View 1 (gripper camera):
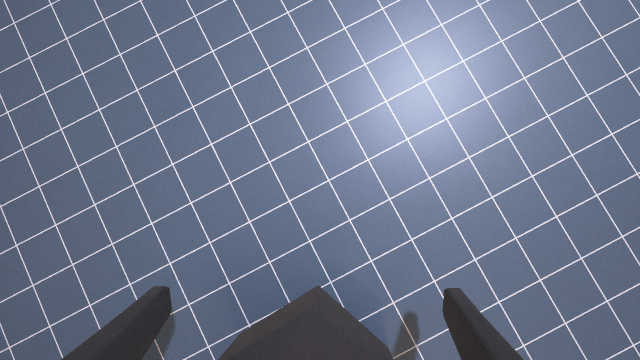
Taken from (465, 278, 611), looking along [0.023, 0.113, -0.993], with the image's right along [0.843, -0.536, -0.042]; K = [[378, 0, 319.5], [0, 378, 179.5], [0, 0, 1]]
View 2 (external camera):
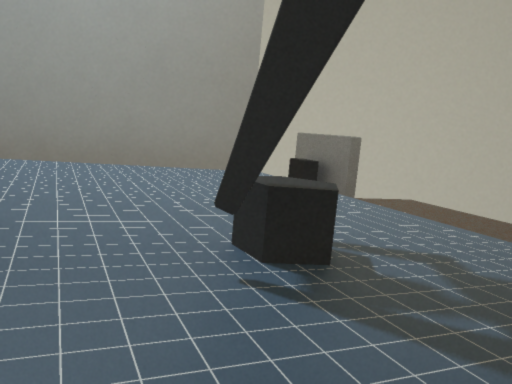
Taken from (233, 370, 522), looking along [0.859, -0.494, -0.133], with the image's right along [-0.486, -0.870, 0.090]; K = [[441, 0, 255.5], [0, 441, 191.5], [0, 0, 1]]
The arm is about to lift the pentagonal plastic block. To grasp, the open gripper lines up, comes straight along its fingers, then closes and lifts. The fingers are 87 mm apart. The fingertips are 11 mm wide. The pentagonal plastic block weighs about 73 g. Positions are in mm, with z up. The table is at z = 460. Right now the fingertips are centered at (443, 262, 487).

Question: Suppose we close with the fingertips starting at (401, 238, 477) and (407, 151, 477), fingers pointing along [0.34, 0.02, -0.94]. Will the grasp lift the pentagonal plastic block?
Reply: No
